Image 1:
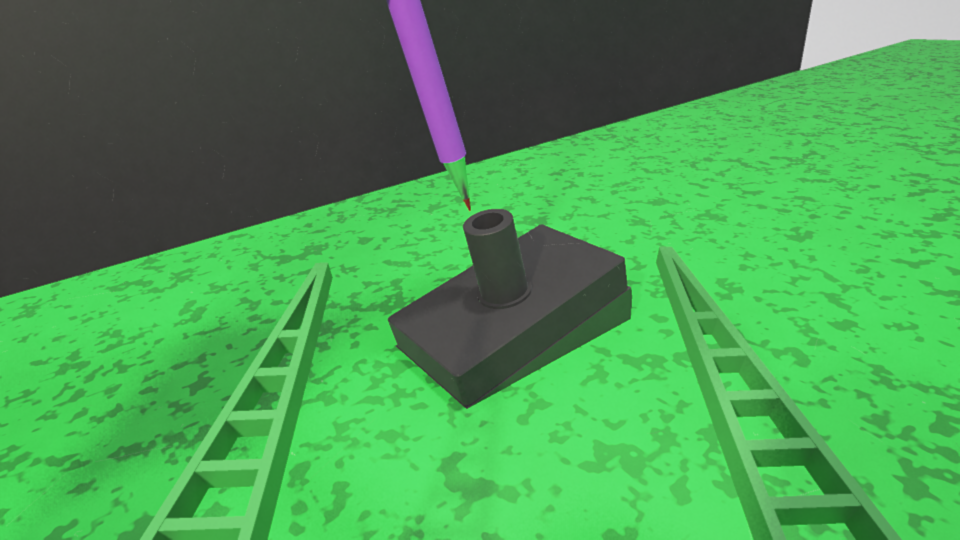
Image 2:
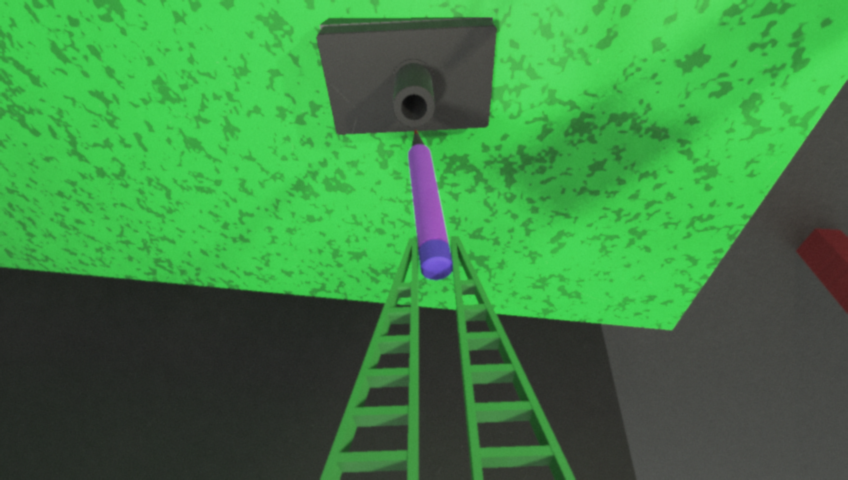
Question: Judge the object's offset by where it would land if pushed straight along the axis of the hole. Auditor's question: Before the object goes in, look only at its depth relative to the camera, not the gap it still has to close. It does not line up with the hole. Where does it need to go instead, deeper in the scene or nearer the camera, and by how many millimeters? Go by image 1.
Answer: Nearer the camera, 11.8 mm

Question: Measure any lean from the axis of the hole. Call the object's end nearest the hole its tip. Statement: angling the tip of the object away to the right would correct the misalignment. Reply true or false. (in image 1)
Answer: false

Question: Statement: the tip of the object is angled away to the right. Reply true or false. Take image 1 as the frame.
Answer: true

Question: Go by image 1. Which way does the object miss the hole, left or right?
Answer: left

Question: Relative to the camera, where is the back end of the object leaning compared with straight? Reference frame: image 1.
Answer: Toward the camera

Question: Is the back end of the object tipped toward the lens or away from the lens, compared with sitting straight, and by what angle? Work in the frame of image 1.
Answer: Toward the lens, 1.6°

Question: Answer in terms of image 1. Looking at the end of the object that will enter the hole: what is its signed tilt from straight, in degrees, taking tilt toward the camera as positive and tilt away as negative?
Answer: -1.6°
